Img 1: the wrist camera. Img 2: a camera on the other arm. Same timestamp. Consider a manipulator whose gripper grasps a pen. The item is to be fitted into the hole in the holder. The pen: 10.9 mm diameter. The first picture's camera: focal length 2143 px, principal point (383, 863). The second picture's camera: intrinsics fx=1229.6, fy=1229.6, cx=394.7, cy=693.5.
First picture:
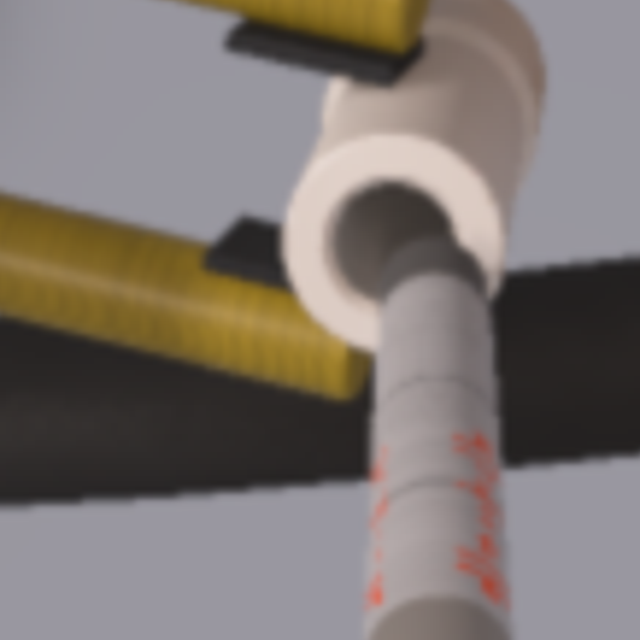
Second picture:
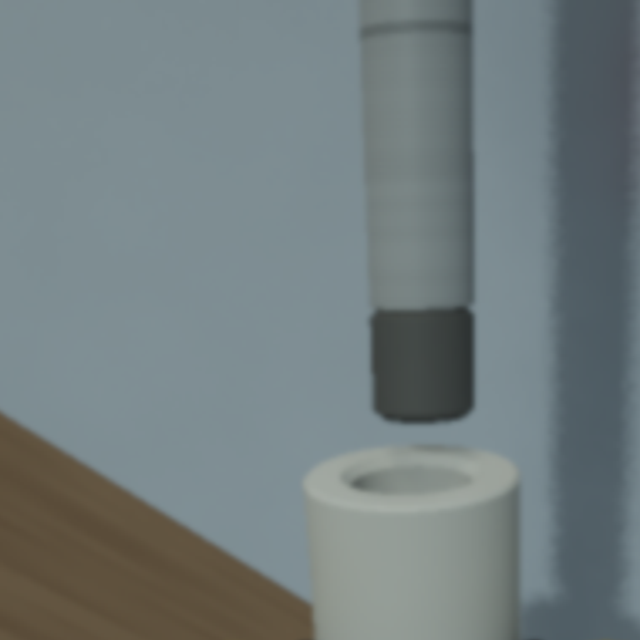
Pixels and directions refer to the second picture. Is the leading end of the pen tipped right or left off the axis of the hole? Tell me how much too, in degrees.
1 deg left
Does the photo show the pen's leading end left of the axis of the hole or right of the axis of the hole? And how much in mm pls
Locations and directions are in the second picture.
2 mm right
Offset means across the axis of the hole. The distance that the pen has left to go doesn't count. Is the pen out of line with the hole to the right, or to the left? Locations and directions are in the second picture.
right
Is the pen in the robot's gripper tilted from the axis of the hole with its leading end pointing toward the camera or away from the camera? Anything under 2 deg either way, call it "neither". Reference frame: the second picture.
toward
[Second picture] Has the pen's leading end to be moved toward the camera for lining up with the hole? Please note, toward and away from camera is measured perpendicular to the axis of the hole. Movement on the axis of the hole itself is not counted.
yes
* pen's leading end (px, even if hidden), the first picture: (433, 286)
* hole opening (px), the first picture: (394, 248)
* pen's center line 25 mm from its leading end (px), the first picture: (435, 385)
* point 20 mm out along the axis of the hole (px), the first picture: (373, 316)
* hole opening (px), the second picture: (411, 473)
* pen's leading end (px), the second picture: (424, 417)
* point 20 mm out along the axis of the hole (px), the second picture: (403, 273)
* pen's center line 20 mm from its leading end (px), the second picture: (420, 215)
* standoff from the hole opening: 5 mm
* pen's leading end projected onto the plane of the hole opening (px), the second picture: (425, 460)
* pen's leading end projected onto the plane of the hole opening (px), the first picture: (437, 271)
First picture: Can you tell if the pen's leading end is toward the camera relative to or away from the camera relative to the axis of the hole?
away
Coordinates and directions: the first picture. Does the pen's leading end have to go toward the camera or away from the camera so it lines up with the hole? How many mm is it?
1 mm toward
